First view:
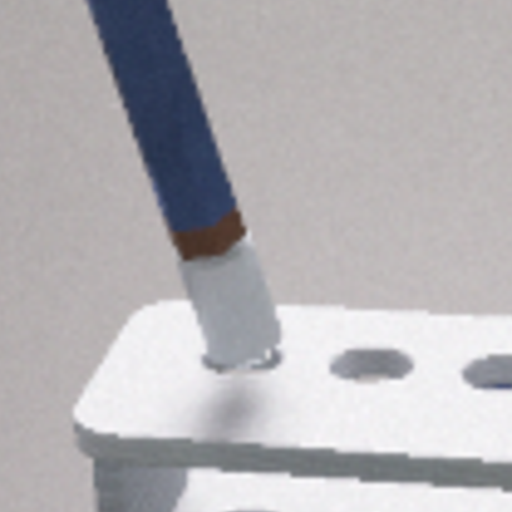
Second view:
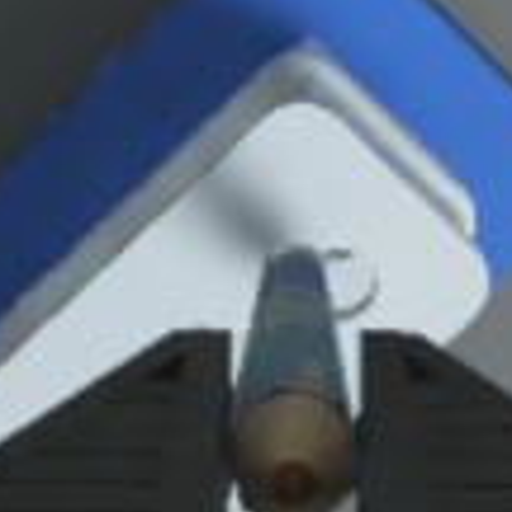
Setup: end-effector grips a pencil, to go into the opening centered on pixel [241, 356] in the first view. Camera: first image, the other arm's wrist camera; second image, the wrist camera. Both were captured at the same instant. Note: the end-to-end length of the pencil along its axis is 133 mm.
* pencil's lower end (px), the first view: (248, 350)
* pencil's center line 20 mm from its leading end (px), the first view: (189, 180)
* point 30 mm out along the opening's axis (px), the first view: (231, 71)
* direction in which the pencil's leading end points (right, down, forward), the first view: [0.29, 0.81, 0.52]
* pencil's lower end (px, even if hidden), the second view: (296, 277)
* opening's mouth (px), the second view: (337, 285)
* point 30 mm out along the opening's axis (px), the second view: (341, 400)
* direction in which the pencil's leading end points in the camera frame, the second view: [-0.02, 0.11, 0.99]
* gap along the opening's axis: 2.9 mm
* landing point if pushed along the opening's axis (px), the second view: (296, 268)
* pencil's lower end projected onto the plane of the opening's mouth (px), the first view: (249, 377)
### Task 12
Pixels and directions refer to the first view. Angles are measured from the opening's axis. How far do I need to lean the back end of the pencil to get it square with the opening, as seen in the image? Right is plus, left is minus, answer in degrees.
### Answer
14.4°
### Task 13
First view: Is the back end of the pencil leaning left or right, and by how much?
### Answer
Left, 14.4°
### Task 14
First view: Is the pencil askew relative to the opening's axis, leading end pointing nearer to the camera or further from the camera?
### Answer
further
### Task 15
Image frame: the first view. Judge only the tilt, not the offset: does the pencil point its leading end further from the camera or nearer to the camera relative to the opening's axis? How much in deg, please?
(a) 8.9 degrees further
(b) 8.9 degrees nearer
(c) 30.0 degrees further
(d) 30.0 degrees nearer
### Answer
a
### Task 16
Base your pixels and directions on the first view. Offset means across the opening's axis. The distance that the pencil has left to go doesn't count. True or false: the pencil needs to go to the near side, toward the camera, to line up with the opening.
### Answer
False
